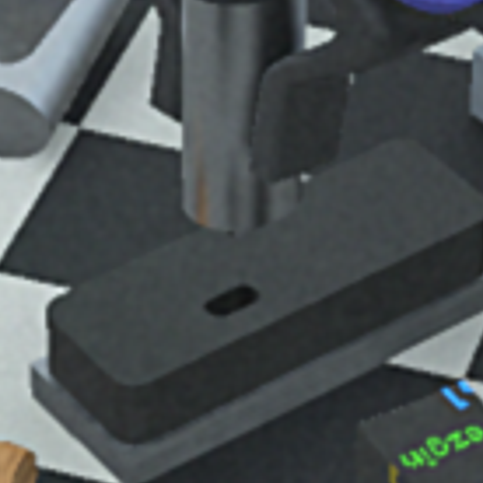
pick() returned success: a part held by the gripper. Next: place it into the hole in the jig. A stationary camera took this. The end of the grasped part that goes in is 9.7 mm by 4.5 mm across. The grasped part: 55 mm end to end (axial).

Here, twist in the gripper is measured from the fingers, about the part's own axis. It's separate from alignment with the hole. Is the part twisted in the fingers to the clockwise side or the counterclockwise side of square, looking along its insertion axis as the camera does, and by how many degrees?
the clockwise side, 13 degrees
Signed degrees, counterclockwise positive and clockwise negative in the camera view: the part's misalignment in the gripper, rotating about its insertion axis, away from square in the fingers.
-13°
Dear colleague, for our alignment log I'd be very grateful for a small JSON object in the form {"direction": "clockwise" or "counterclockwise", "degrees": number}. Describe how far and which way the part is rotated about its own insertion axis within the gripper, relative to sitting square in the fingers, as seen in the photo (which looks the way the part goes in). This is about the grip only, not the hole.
{"direction": "clockwise", "degrees": 13}
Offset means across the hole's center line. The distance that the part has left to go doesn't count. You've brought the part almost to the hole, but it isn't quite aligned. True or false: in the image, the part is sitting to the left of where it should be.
False
